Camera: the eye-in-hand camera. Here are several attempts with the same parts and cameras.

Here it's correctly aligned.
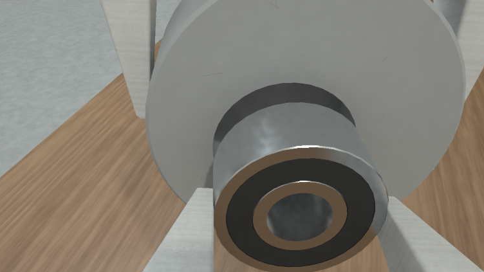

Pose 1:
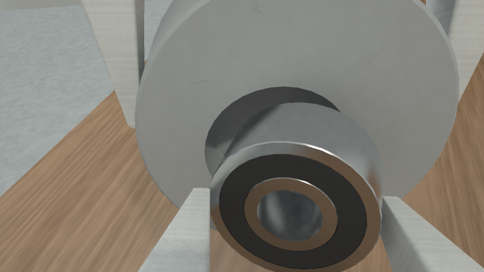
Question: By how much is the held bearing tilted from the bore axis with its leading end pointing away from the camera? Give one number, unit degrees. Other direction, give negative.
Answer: 7
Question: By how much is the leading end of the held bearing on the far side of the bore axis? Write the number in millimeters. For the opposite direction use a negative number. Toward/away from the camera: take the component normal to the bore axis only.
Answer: 1.8
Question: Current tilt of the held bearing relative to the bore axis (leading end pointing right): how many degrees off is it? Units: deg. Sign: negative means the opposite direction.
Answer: 17
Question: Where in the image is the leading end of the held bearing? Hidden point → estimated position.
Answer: (301, 171)
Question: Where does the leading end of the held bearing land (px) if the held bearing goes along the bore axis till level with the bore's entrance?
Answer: (296, 152)
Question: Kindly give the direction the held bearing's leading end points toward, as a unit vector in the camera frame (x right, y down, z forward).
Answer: [0.31, -0.56, 0.77]
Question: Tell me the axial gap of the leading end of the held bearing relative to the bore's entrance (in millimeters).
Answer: 10.3 mm

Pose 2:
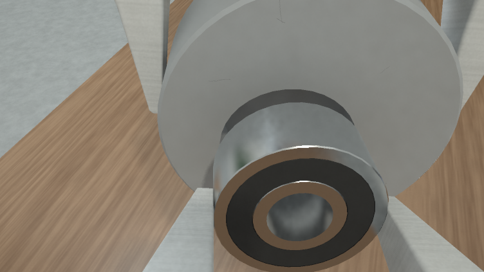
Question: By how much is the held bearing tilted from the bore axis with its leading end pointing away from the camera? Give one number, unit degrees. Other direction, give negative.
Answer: 5
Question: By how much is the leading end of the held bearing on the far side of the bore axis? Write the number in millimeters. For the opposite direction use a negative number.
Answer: -7.0
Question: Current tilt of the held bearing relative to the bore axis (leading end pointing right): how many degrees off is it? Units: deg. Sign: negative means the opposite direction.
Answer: -4
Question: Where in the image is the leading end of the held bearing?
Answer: (288, 169)
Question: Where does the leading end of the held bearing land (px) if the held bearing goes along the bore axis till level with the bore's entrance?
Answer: (284, 131)
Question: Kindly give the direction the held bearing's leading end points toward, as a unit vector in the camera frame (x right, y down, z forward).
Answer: [0.00, -0.61, 0.80]
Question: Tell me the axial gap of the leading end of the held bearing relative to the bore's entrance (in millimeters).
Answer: 19.3 mm

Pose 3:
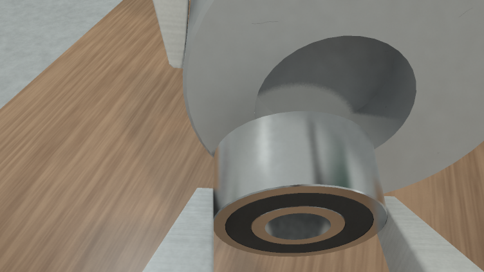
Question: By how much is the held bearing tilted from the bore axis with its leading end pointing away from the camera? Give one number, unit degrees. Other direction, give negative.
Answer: -12
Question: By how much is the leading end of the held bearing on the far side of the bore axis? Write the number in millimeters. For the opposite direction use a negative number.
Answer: 6.4
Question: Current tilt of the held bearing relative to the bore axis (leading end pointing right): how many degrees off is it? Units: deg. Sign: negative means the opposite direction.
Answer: 5
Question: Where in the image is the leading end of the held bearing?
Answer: (291, 160)
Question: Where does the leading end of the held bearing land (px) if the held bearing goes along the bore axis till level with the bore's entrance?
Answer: (287, 135)
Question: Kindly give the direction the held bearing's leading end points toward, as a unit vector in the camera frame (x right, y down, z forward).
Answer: [0.02, -0.85, 0.52]
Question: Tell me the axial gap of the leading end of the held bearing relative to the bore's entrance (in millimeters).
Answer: 11.6 mm

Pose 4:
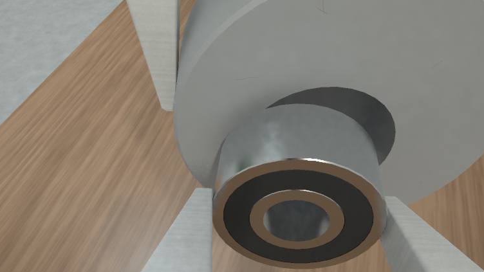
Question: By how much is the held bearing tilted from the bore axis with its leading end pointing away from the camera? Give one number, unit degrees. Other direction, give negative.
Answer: 5
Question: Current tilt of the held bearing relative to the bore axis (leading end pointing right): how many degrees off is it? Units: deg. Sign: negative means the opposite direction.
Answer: 6
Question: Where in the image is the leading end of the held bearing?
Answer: (295, 166)
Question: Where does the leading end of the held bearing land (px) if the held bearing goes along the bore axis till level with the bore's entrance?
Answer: (293, 147)
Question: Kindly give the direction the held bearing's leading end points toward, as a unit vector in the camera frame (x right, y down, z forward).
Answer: [0.13, -0.70, 0.70]
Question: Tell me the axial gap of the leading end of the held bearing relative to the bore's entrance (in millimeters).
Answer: 7.9 mm

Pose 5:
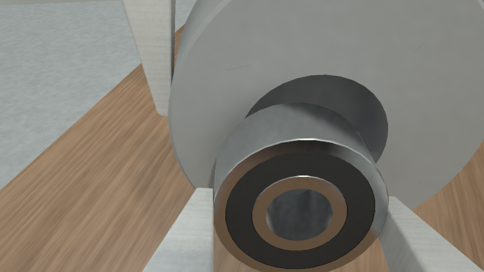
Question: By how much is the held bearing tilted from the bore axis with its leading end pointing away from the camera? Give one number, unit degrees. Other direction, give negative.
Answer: 5
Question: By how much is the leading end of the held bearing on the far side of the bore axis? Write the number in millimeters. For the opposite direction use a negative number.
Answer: 2.6
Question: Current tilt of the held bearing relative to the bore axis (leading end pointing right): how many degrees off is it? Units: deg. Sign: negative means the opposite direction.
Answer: 1
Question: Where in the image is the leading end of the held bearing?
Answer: (290, 172)
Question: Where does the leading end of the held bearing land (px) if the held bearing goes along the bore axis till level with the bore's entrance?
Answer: (287, 157)
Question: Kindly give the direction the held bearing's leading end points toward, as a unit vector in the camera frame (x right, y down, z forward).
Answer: [0.04, -0.54, 0.84]
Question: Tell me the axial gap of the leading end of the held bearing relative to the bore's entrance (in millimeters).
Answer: 8.2 mm

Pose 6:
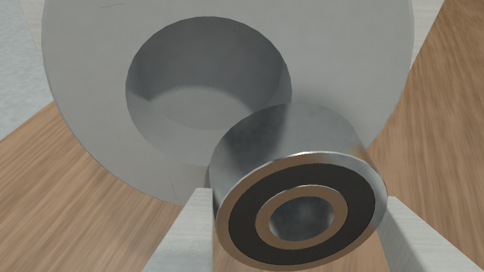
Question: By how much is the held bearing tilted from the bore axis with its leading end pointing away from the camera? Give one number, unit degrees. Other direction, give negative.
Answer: -4
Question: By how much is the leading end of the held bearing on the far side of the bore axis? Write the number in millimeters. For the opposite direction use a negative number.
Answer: 24.1
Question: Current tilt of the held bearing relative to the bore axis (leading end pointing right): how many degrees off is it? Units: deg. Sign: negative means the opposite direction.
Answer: -5
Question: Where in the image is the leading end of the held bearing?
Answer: (284, 168)
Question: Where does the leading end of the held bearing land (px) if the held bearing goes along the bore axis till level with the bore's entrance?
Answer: (282, 159)
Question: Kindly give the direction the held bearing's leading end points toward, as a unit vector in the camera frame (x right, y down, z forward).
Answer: [-0.09, -0.65, 0.75]
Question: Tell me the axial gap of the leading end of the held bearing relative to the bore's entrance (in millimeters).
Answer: 4.3 mm

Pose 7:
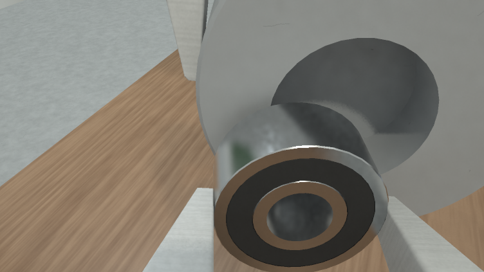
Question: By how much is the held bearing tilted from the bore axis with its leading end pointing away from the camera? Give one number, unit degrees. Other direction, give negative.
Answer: -2
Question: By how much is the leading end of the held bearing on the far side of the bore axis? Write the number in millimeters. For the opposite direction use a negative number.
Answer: 11.5
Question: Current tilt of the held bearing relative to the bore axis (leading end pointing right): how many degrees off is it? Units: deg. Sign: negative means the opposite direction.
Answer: -4
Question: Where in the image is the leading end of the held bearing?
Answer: (288, 169)
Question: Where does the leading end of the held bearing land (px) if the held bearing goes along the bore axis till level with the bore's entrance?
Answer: (288, 163)
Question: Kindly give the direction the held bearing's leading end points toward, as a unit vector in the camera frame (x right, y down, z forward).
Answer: [0.00, -0.61, 0.80]
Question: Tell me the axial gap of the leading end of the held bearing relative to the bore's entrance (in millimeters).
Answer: 3.6 mm
